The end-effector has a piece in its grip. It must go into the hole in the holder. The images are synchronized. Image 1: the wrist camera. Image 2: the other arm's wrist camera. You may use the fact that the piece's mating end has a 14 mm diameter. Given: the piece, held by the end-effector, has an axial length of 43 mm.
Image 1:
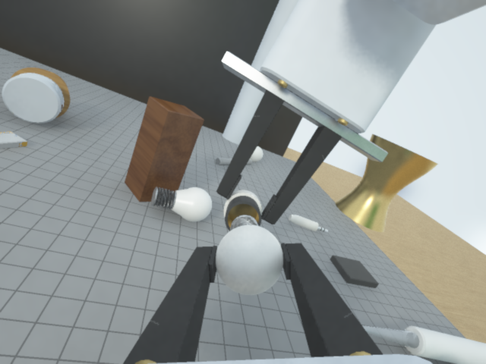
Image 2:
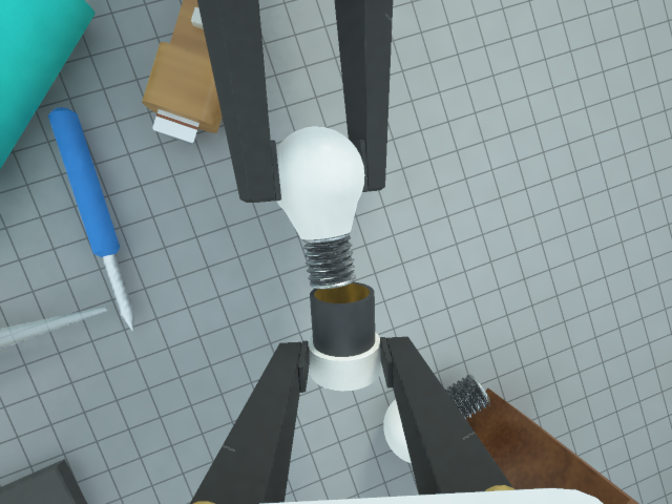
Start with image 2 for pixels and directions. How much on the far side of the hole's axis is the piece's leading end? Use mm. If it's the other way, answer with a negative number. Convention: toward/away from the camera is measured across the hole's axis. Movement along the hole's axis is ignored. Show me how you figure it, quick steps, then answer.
Image 2: leading end at x=333, y=282, hole at x=342, y=292
Image 1: leading end at x=244, y=227, hole at x=243, y=219
Let g be the gap along the axis, d the offset away from image 2's camera, and s the offset to the right in image 2
s ≈ -2.4 mm
In image 2 it looks 3.1 mm out along the axis: 0.93 g + 0.37 d = 3.1
In image 1 it looks 4.2 mm out along the axis: 0.27 g + 0.82 d - 0.5 s = 4.2
Solving: g = 2.2 mm, d = 2.9 mm
So: +2.9
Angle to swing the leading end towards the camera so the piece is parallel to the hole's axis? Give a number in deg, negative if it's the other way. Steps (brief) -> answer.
If it were straight, the piece would be seen about 70° from end-on
It's seen about 74° from end-on
Its back end leans 74 - 70 = 4° further from the camera, so its leading end points nearer to the camera
So: -4
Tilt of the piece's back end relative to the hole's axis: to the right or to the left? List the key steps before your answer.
Leading end at x=333, y=282
30 mm back along its center line: x=317, y=176
If it were straight, that would be at x=327, y=175
The difference has a component of 10.5 px to the left
At about 3.74 px/mm, that's 10.5 / 3.74 = 2.8 mm
Its back end leans asin(2.8 / 30) = 5° that way, so its leading end points to the right
So: Left
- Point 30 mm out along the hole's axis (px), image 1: x=243, y=240
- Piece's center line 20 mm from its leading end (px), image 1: x=247, y=246
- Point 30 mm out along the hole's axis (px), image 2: x=337, y=184
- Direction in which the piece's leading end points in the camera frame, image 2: [0.14, 0.97, 0.21]
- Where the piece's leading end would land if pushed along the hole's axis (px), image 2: x=333, y=289
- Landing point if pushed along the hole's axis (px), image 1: x=244, y=226
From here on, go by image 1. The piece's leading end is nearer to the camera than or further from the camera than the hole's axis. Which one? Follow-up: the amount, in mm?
3.8 mm further
